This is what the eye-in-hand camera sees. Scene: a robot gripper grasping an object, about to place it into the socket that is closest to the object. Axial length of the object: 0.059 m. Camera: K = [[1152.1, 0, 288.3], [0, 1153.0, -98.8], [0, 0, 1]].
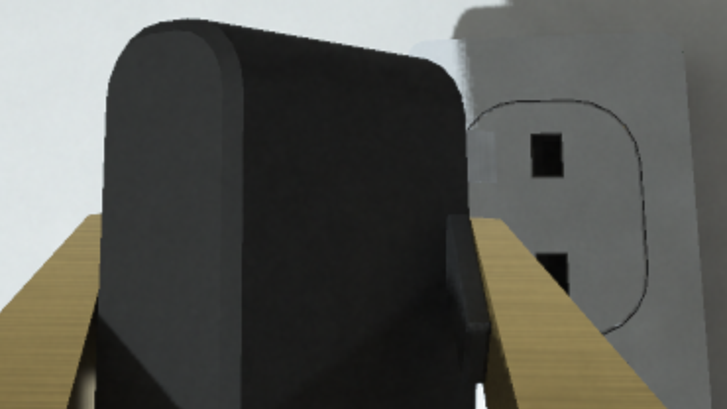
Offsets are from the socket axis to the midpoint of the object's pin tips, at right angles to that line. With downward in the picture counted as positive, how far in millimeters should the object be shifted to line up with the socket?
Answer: -4.9 mm
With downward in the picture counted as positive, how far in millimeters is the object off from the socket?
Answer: +4.9 mm
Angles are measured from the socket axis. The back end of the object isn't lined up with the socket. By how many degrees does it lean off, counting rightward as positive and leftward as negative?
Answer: -21°
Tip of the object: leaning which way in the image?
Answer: Right
